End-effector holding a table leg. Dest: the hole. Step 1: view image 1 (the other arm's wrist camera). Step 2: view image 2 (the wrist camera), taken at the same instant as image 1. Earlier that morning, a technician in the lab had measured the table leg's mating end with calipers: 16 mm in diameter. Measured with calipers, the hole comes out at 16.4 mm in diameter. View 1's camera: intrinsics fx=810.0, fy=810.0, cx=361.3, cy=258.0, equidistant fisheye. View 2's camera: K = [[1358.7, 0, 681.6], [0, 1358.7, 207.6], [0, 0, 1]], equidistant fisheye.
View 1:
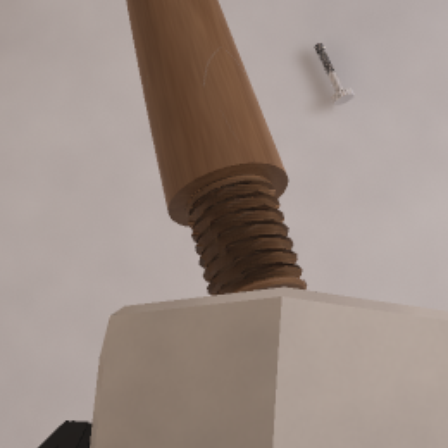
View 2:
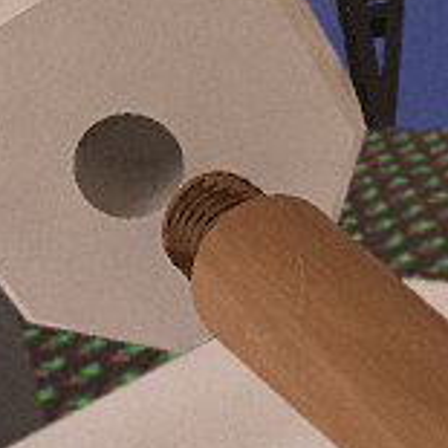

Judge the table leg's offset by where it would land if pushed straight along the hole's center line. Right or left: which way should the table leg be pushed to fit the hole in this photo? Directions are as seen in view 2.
It should be pushed to the left.
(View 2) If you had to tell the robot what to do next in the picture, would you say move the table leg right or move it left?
I'd say move it left.
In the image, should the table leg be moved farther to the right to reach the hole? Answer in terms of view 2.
No
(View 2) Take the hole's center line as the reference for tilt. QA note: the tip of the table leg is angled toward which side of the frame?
Left
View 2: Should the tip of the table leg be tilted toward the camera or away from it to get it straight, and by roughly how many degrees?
Toward the camera, 6°
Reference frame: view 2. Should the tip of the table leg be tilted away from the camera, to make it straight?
No
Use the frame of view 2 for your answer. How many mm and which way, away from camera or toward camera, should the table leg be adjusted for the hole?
3.7 mm toward the camera.
